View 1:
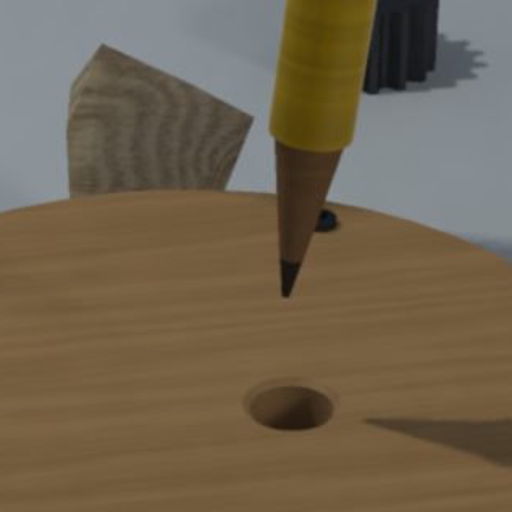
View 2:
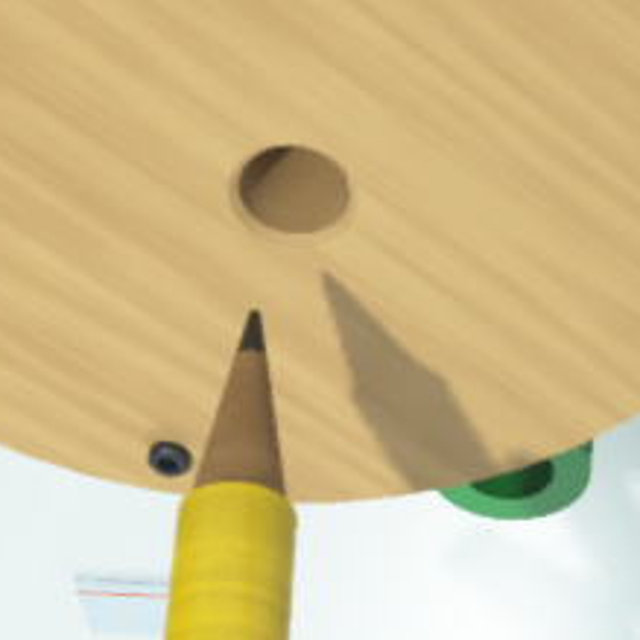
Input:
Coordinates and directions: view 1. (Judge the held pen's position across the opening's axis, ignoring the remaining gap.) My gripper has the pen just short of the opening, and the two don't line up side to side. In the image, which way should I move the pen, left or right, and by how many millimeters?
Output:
Right, 1.0 mm

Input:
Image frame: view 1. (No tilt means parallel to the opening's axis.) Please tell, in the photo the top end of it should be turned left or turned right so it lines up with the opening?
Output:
left
